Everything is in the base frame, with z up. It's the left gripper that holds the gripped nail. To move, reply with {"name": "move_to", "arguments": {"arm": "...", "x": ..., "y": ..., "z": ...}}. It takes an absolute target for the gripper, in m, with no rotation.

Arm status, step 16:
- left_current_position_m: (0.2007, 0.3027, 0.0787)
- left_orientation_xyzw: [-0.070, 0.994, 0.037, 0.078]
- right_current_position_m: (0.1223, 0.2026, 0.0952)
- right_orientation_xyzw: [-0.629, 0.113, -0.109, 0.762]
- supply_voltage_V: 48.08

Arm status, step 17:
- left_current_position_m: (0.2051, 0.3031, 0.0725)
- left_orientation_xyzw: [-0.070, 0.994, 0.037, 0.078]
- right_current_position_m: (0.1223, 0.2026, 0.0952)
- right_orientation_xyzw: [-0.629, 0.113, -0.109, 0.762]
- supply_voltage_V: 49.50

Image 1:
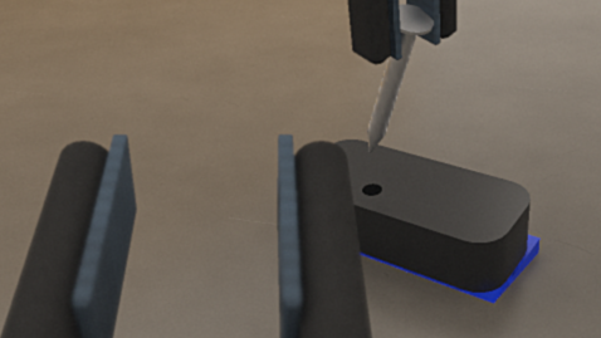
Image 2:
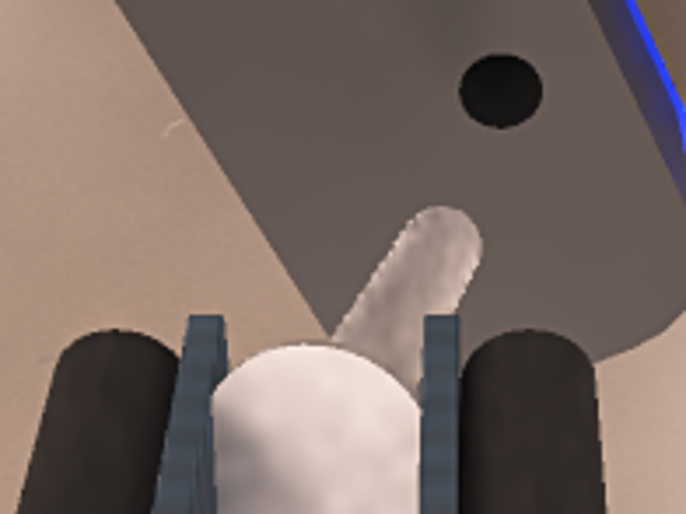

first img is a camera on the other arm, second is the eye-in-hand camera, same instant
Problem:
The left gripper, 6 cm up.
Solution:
{"name": "move_to", "arguments": {"arm": "left", "x": 0.2051, "y": 0.3031, "z": 0.1325}}
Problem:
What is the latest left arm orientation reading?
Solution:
[-0.070, 0.994, 0.037, 0.078]
